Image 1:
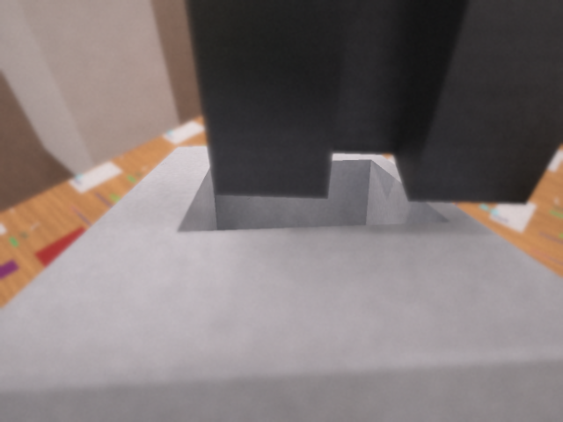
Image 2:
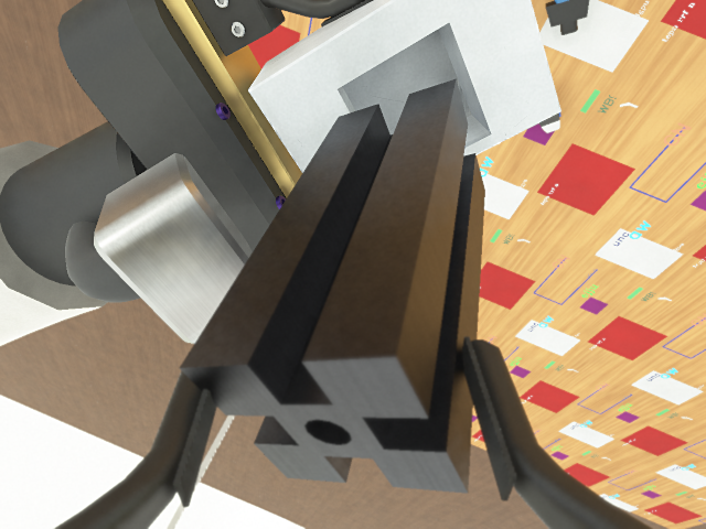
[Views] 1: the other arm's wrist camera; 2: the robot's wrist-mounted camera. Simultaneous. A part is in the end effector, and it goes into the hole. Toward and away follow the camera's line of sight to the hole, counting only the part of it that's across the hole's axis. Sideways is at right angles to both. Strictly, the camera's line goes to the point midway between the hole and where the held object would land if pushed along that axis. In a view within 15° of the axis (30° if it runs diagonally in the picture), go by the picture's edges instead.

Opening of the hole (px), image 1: (301, 185)
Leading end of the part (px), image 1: (352, 126)
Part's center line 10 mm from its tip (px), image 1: (364, 44)
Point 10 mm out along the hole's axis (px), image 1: (301, 118)
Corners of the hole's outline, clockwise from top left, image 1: (211, 163), (371, 159), (451, 222), (176, 232)
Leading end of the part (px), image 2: (413, 154)
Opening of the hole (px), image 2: (417, 112)
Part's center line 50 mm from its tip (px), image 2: (371, 290)
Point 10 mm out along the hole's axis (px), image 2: (423, 123)
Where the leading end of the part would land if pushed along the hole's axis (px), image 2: (407, 142)
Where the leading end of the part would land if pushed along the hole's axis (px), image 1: (348, 196)

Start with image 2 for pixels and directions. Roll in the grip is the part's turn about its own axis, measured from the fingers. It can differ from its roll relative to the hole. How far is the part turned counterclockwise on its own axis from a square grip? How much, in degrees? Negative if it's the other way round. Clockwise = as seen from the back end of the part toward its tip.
+23.7

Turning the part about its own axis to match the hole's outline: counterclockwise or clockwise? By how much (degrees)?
Counterclockwise, 6.5 degrees

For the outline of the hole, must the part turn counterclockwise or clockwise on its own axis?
Counterclockwise

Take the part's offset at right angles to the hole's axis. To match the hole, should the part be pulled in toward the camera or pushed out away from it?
Pulled in

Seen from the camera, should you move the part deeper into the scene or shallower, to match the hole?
Shallower

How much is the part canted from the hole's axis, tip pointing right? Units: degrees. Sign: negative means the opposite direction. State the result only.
+19.2

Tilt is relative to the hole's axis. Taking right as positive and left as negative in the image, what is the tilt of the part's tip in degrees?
19.2°
